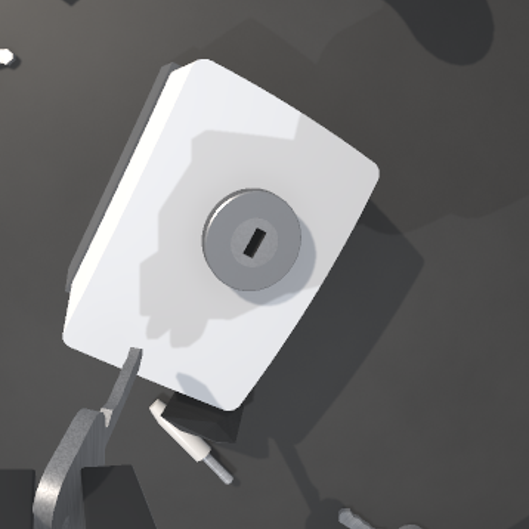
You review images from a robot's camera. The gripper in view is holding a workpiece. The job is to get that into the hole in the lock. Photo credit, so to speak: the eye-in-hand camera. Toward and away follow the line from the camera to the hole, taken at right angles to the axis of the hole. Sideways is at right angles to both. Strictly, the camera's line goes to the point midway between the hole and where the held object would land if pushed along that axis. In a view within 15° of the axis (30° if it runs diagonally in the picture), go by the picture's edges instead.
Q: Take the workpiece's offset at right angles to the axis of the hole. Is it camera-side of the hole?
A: No.
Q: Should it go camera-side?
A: Yes.
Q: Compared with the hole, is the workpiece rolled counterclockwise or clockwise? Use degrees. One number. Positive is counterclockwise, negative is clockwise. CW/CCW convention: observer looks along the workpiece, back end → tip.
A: 25.3
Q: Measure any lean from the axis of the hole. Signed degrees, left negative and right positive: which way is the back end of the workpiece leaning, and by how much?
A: -18.6°
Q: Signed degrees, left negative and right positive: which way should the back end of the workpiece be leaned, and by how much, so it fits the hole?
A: +18.6°
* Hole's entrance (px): (254, 243)
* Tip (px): (137, 351)
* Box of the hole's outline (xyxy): [242, 227, 266, 258]
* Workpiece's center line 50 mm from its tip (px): (67, 501)
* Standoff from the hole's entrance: 3.8 mm
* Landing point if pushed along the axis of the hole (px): (136, 344)
